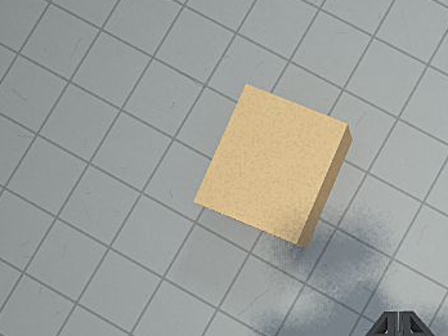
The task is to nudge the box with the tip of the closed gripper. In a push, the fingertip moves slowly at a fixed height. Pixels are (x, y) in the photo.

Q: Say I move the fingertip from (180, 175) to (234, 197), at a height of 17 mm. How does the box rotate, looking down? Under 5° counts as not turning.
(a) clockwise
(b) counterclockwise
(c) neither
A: b
